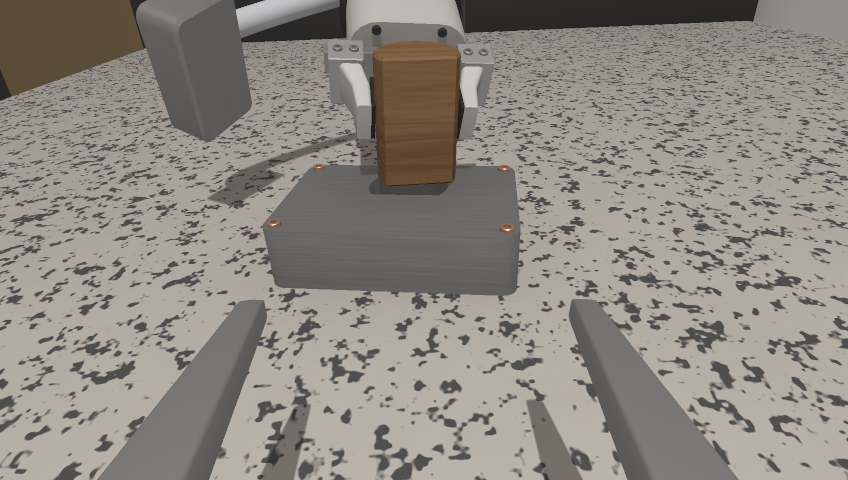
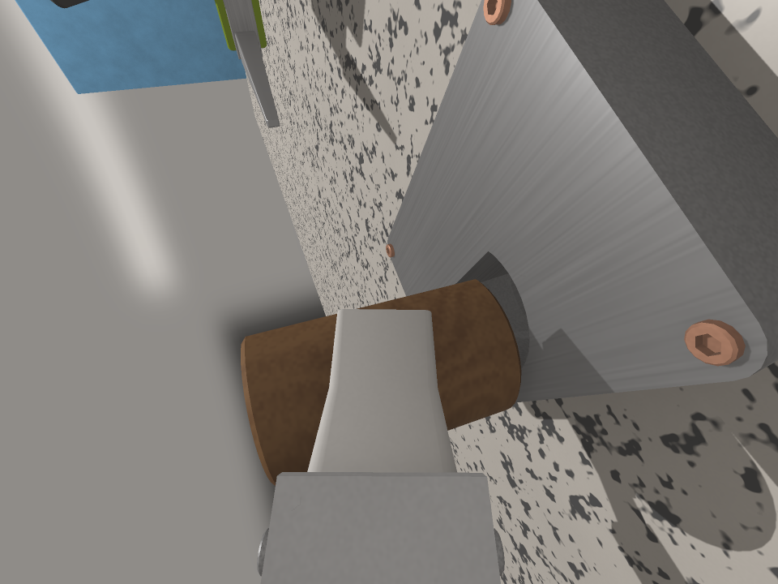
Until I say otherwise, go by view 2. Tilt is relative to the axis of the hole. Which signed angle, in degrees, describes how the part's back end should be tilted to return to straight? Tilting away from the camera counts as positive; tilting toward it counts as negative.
-3.5°
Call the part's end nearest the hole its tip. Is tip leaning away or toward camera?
toward
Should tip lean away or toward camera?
away
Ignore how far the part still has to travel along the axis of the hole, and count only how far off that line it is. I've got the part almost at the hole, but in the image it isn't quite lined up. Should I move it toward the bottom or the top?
top
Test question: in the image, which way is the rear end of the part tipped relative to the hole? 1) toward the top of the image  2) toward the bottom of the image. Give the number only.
1
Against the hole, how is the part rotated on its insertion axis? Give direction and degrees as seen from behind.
Anticlockwise 14.4°
